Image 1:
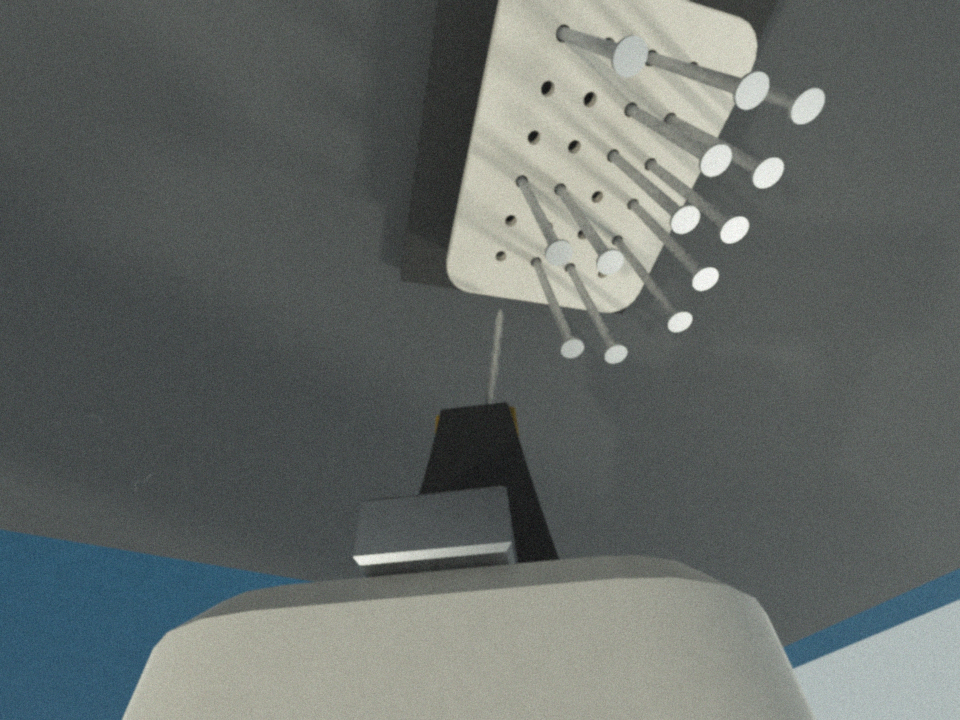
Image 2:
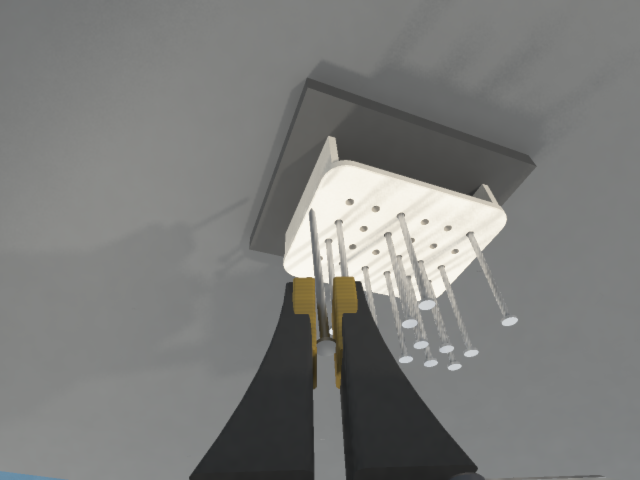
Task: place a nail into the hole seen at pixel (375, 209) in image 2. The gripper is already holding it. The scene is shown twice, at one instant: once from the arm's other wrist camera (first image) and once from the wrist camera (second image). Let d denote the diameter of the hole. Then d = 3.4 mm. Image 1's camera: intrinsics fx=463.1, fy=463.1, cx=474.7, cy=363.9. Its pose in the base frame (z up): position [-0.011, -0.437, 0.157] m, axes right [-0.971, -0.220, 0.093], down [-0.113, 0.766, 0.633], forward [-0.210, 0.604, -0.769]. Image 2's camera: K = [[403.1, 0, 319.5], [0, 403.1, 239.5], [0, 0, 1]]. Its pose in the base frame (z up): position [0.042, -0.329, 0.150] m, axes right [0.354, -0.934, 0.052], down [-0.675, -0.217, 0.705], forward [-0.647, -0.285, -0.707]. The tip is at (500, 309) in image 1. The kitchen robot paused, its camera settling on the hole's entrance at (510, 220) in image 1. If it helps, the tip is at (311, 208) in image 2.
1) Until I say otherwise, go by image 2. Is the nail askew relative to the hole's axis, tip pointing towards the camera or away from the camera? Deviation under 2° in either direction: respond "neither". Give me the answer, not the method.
Away
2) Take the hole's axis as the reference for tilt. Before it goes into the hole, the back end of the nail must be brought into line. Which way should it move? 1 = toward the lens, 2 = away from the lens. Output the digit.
2
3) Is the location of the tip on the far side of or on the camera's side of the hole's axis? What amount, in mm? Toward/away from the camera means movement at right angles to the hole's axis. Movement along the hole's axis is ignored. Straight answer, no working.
Camera's side, 10.2 mm
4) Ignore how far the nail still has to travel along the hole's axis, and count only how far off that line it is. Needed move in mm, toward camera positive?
-10.2 mm
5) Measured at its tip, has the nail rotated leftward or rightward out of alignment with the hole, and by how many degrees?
Leftward, 3°
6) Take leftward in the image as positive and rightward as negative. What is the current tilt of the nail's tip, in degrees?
3°
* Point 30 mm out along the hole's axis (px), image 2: (389, 267)
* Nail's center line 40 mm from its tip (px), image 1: (490, 399)
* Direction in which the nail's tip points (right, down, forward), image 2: [-0.07, -0.55, 0.83]
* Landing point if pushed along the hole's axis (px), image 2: (310, 198)
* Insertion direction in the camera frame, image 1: [-0.09, -0.63, 0.77]
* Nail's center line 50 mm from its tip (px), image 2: (321, 300)
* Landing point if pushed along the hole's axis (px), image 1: (498, 299)
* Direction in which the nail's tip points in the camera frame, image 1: [0.11, -0.64, 0.76]
